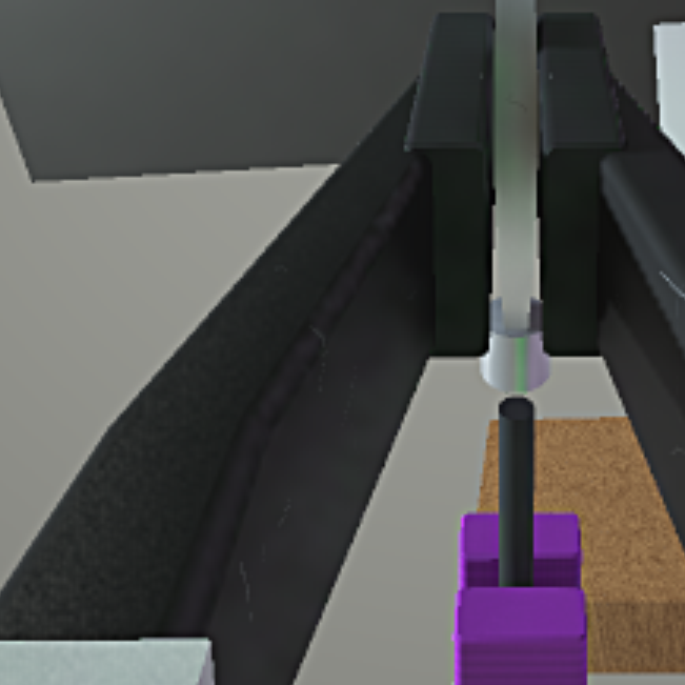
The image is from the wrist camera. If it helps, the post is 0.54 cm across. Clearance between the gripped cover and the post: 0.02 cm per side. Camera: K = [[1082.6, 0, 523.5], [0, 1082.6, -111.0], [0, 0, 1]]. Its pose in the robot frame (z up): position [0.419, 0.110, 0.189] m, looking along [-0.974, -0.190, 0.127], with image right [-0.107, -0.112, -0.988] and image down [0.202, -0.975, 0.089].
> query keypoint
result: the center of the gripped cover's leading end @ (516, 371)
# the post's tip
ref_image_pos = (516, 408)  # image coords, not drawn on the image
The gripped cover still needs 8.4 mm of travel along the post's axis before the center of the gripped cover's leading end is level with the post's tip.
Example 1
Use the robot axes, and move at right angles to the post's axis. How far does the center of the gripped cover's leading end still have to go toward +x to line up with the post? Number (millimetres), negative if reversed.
-3
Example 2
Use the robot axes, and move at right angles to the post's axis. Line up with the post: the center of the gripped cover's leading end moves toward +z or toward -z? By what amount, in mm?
0 mm
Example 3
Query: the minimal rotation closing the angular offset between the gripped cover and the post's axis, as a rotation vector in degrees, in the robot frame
[0, 0, 0]
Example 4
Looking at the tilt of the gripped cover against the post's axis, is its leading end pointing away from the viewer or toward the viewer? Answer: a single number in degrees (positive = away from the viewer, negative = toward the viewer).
0
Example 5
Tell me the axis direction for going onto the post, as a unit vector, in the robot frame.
[-0.01, -0.99, 0.11]
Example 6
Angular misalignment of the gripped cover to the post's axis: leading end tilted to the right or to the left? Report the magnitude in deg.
0°
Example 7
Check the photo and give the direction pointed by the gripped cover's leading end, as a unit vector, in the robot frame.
[-0.01, -0.99, 0.11]
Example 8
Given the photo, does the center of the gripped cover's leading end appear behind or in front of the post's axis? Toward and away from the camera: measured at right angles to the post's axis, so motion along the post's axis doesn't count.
in front
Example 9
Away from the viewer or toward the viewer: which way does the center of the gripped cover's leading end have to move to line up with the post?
away
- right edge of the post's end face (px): (534, 407)
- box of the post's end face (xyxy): [498, 395, 534, 420]
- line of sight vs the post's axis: 52°
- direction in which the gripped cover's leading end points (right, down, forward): [0.00, 0.98, 0.22]
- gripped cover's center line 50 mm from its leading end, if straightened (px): (515, 47)
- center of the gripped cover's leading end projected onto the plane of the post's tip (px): (516, 421)
